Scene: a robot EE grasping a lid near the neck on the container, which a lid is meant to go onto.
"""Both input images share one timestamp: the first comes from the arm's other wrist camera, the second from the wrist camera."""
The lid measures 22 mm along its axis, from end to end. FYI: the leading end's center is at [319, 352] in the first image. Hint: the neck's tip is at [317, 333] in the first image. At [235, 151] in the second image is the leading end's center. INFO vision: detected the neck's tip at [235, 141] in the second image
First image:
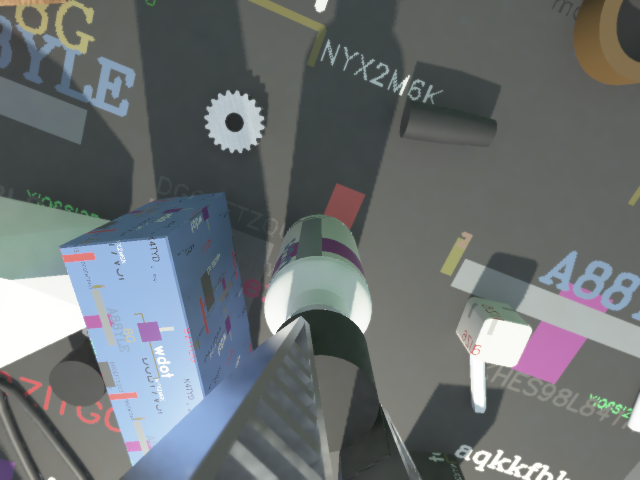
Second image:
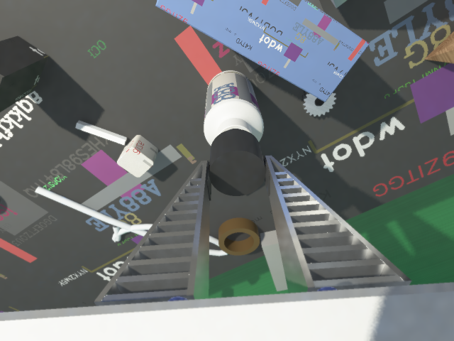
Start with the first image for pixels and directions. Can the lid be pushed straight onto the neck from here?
Yes. It's lined up and straight, so push it straight on.
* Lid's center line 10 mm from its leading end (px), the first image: [319, 374]
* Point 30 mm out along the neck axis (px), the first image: [316, 401]
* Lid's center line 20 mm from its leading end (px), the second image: [237, 172]
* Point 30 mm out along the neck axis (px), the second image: [238, 172]
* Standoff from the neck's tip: 9.8 mm
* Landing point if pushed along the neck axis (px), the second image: [234, 142]
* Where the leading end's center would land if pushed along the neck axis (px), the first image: [319, 334]

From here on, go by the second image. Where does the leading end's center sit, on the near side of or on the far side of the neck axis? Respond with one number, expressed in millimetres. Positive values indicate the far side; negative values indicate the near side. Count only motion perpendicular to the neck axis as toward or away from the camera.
0.3
